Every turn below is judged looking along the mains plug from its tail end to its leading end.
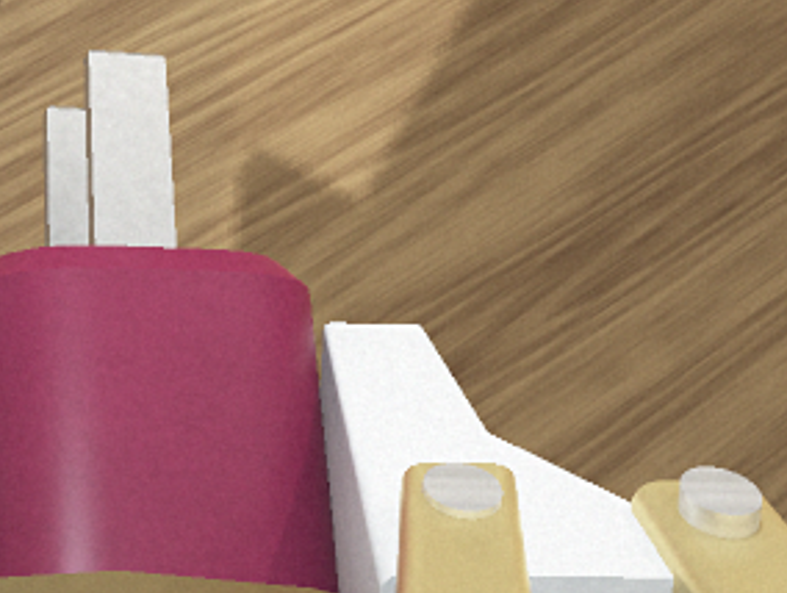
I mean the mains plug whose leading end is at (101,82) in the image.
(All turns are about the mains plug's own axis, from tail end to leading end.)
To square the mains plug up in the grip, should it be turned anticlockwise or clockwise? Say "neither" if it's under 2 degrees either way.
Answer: anticlockwise
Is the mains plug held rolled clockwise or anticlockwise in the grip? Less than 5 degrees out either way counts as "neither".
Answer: clockwise
